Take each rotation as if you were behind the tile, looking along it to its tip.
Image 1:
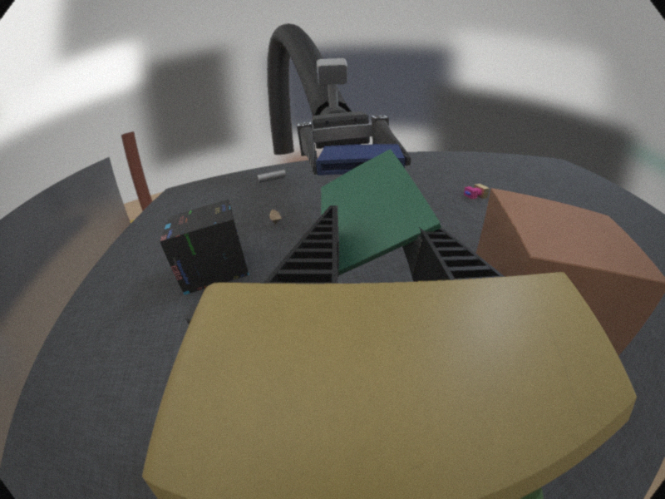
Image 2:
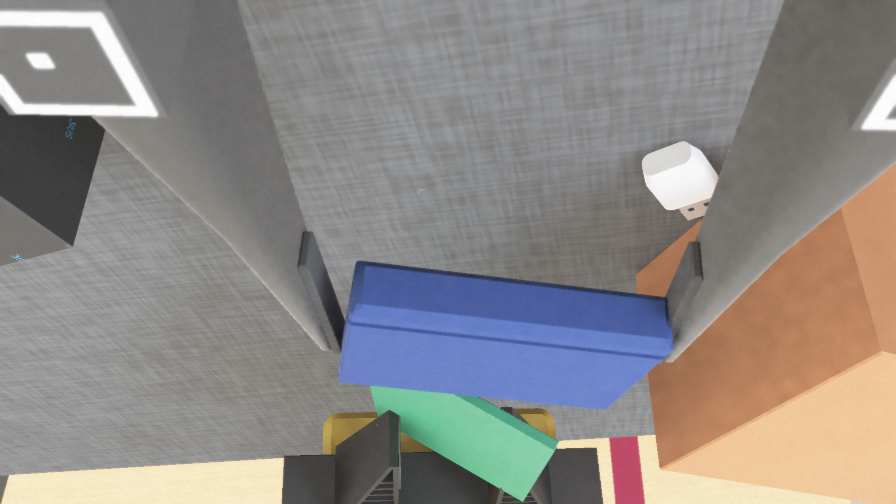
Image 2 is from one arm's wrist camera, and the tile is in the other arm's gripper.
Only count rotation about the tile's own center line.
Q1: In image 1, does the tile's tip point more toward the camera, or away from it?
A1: Away

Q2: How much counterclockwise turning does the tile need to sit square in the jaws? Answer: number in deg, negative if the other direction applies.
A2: -32
